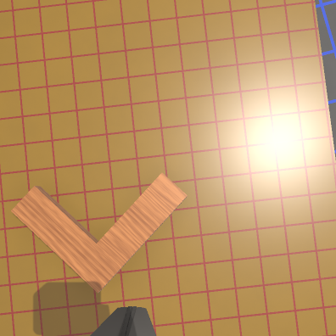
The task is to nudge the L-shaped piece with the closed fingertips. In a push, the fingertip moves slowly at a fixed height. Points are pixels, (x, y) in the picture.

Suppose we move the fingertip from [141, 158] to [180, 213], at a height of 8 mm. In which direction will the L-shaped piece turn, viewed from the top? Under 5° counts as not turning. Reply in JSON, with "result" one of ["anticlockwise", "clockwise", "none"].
{"result": "clockwise"}
